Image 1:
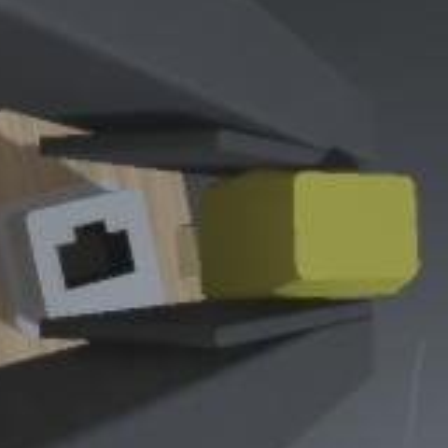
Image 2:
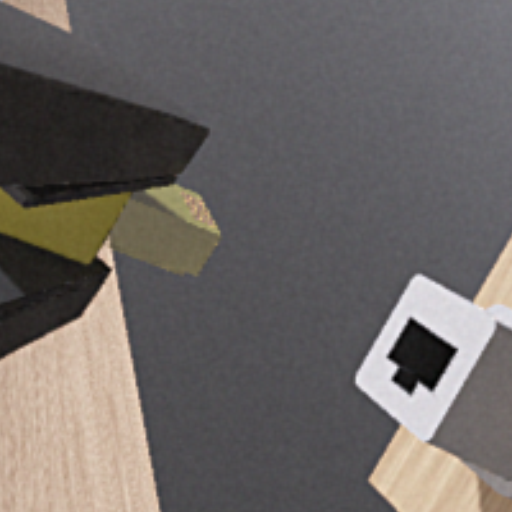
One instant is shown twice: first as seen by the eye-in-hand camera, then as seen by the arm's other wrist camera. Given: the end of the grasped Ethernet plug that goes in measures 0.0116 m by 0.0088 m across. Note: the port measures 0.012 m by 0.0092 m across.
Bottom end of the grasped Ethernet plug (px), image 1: [219, 253]
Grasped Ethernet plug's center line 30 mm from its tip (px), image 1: [327, 231]
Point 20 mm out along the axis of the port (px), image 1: [136, 261]
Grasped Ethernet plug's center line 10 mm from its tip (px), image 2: [136, 209]
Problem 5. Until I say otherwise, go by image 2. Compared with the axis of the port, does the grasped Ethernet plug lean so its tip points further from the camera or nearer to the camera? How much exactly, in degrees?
Nearer, 0.7°
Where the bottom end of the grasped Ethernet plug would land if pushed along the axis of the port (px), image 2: [398, 337]
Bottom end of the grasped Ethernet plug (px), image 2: [199, 234]
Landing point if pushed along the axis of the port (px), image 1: [131, 250]
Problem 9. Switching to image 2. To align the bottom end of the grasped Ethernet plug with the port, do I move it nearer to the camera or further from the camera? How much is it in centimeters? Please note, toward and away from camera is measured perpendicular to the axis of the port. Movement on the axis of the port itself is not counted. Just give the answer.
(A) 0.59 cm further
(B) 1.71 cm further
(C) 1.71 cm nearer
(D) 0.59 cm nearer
D
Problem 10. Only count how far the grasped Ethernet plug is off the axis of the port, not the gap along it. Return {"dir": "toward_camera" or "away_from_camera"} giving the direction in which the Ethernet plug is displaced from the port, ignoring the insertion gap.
{"dir": "away_from_camera"}
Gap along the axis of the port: 3.63 cm
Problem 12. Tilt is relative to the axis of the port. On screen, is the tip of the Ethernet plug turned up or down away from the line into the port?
up
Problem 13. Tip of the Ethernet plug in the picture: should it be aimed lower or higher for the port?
lower
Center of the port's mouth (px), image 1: [96, 259]
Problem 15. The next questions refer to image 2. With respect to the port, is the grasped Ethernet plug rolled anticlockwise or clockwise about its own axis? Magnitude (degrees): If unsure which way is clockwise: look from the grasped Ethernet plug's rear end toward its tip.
Clockwise, 13.2°
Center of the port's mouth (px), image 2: [421, 353]
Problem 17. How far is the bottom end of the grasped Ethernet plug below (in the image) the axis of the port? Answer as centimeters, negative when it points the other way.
-0.06
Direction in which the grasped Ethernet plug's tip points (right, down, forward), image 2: [0.88, 0.37, 0.31]
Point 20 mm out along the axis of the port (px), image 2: [312, 297]
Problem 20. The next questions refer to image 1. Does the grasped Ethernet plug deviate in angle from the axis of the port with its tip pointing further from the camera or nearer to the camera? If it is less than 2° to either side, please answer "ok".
ok
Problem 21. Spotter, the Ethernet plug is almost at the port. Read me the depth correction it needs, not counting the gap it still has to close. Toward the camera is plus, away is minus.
+5.7 mm
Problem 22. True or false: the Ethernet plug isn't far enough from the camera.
False
